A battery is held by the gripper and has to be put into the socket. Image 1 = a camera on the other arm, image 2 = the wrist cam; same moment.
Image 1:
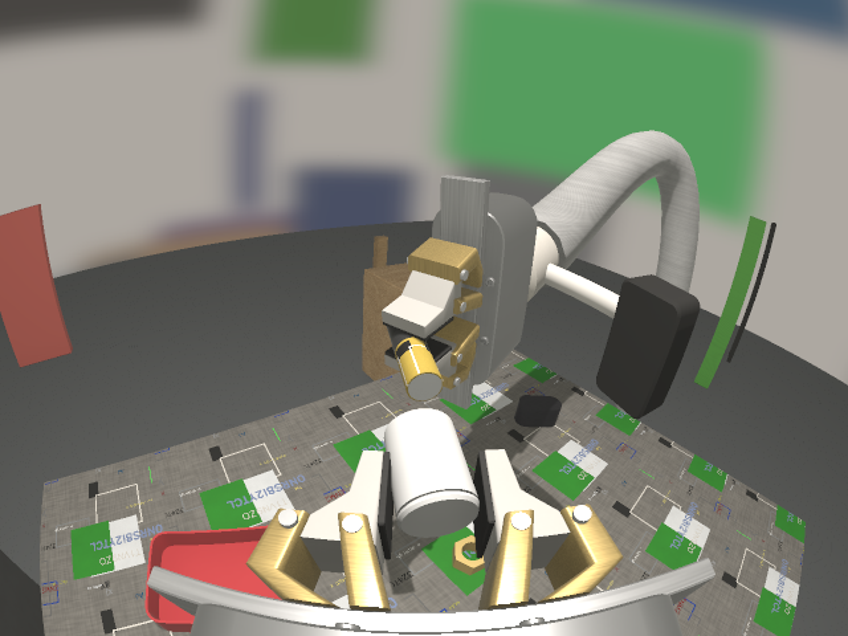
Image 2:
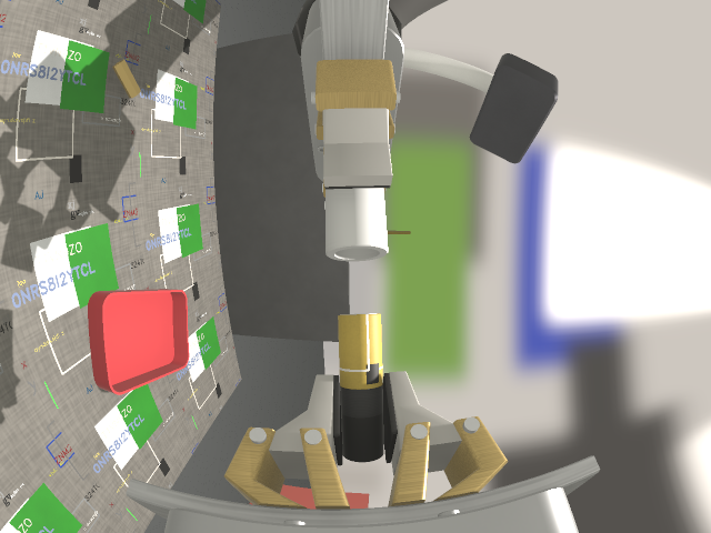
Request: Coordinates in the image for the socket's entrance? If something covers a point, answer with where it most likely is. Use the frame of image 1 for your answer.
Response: (418, 432)

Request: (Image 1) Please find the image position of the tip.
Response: (425, 387)

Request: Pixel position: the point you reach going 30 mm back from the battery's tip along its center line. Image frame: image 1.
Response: (408, 343)

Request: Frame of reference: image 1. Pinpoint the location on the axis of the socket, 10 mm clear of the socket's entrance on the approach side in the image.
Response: (413, 411)

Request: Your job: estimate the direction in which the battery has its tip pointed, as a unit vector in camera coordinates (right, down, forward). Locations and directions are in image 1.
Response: [0.23, 0.50, -0.84]

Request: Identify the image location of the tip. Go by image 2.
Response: (359, 314)

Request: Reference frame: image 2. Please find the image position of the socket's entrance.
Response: (357, 254)

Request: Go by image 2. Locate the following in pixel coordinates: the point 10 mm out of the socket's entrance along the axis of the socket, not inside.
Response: (358, 281)

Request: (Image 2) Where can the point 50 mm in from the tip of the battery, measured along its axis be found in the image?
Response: (363, 454)

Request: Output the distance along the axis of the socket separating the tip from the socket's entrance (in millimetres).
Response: 22 mm

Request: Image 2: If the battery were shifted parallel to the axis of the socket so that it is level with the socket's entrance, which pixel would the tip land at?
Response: (356, 249)

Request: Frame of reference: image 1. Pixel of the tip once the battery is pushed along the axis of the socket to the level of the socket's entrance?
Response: (437, 430)

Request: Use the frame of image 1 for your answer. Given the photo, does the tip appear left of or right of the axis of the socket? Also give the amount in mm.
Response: right, 6 mm

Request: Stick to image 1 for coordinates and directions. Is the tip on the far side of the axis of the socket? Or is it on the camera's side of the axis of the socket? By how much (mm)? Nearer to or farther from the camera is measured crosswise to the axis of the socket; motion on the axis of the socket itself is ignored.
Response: far side, 1 mm

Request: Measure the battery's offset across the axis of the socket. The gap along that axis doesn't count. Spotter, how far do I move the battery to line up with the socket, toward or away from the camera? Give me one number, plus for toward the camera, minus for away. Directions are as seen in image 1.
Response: +1 mm
